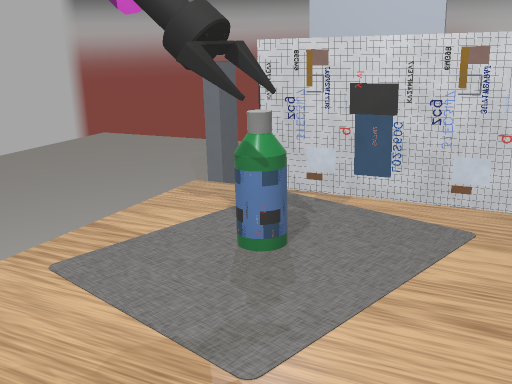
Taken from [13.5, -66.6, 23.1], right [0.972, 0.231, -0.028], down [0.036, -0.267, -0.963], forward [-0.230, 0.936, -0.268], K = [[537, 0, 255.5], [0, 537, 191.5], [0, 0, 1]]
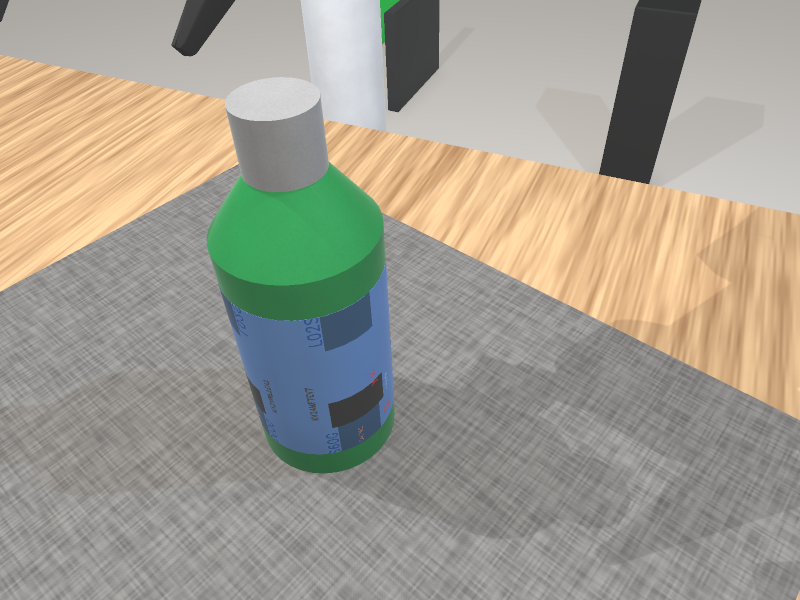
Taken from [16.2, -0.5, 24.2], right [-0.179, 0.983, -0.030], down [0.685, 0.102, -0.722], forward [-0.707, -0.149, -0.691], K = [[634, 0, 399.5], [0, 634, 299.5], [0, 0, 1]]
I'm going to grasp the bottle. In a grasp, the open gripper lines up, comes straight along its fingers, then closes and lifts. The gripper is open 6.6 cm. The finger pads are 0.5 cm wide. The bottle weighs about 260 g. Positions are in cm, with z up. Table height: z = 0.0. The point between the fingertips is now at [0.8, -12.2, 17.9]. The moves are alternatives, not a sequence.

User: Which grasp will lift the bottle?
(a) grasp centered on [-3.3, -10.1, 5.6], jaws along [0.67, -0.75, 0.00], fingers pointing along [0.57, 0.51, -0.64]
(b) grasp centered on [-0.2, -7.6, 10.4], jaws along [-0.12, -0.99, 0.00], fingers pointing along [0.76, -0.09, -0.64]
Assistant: (b)

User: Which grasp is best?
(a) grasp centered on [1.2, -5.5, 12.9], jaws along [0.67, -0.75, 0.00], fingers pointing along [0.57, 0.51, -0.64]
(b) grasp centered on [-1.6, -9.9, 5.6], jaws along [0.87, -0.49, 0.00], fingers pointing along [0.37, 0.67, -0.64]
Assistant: (a)

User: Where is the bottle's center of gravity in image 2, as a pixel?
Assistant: [312, 317]
